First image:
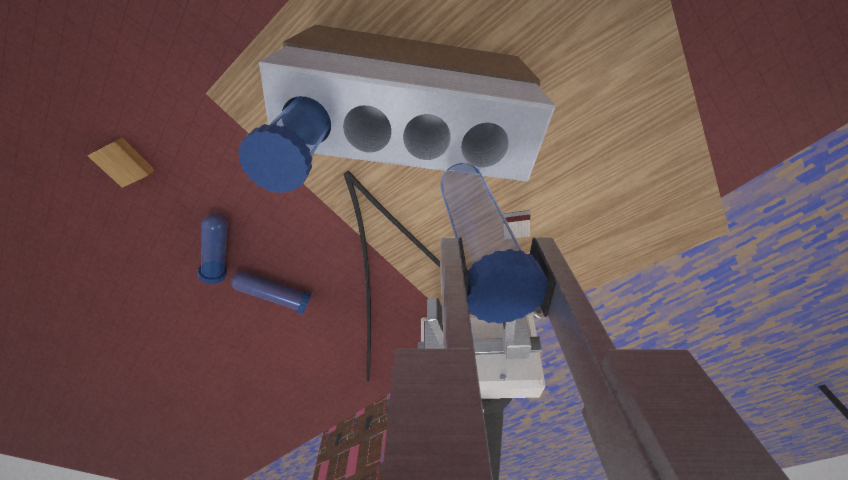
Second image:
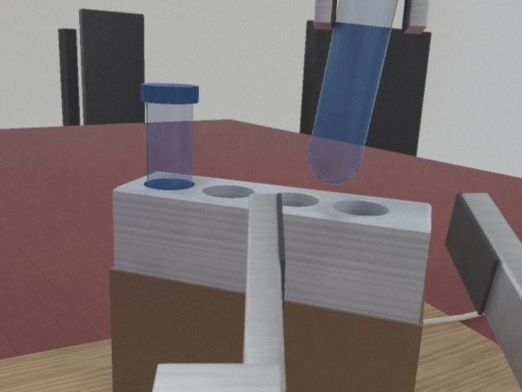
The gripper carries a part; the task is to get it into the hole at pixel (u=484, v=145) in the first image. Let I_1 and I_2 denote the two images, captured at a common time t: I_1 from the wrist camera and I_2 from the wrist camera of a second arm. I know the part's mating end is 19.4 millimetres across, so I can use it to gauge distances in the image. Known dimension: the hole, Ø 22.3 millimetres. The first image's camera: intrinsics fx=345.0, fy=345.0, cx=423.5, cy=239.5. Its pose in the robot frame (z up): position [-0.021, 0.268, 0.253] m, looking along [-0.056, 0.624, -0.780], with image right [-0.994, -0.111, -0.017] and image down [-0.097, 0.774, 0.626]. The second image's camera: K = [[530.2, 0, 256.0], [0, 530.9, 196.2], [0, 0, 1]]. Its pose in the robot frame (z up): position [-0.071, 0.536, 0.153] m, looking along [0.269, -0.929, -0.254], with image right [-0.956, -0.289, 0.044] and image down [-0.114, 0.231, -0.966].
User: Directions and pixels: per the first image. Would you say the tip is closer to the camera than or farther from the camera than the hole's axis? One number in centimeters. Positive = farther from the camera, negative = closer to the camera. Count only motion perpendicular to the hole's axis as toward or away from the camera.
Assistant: +0.59
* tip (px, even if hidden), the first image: [458, 175]
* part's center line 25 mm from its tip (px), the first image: [469, 203]
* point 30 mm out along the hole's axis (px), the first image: [493, 176]
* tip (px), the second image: [328, 182]
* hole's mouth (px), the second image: [360, 207]
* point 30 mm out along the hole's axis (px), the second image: [367, 131]
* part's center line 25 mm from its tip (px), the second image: [343, 116]
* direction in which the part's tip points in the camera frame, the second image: [-0.17, 0.95, 0.26]
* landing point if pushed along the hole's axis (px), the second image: [326, 211]
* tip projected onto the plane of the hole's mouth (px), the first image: [456, 164]
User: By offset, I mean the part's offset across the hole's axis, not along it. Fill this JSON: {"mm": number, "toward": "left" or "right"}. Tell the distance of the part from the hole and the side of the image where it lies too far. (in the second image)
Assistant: {"mm": 12.6, "toward": "left"}
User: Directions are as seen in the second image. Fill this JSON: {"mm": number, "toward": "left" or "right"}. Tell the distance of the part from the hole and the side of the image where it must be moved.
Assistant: {"mm": 12.6, "toward": "right"}
